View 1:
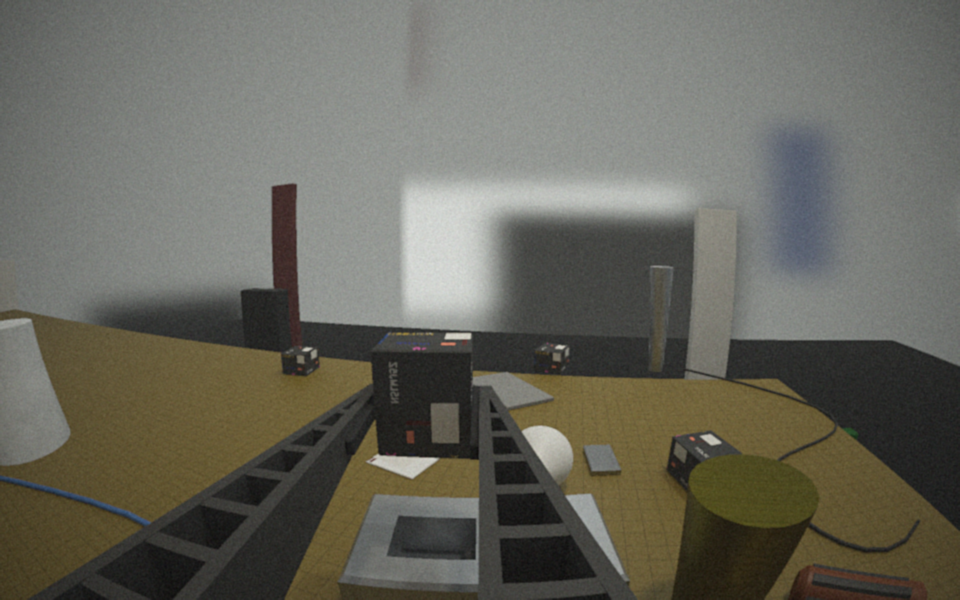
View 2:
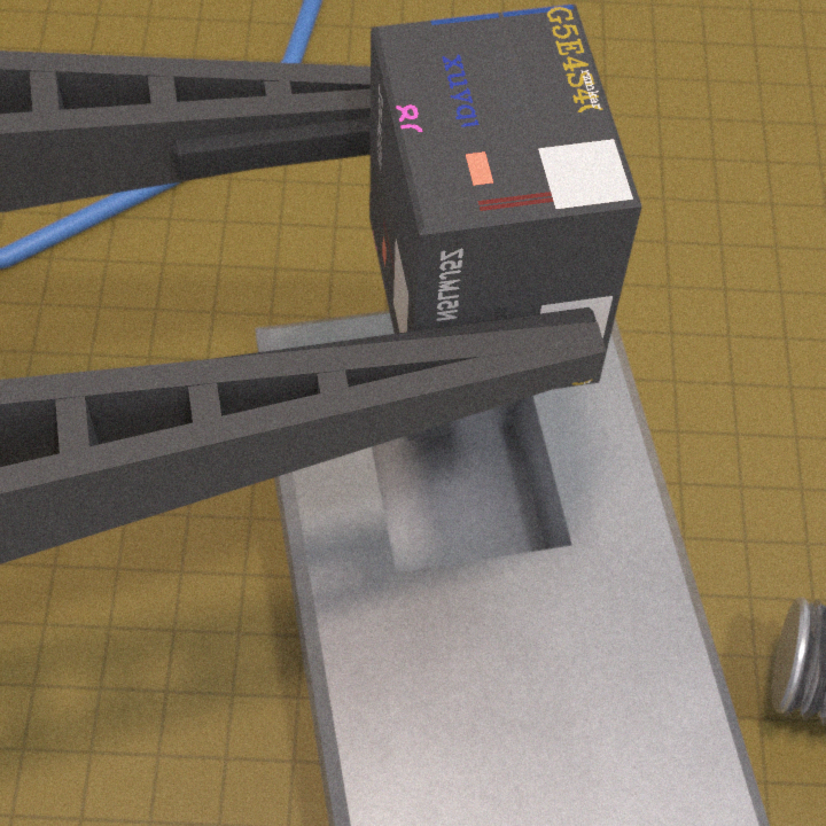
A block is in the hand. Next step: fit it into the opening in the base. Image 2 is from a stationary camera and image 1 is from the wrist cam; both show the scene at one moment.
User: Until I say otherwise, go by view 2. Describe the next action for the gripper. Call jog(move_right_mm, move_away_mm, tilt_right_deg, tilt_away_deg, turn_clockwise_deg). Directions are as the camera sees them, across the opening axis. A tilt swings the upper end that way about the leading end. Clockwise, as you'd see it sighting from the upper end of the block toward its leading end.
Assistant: jog(0.1, 0.1, 0, 0, 0)
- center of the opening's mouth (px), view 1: (434, 537)
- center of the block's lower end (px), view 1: (428, 442)
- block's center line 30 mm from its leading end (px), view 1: (425, 352)
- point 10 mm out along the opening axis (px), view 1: (432, 515)
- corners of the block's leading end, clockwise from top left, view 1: (393, 427), (471, 429), (469, 458), (380, 455)
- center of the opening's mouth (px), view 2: (462, 463)
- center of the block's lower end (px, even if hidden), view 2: (480, 301)
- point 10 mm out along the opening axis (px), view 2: (466, 427)
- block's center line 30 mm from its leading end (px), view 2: (499, 133)
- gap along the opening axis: 40 mm
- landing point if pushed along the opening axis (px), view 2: (462, 464)
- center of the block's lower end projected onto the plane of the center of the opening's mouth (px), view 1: (434, 537)
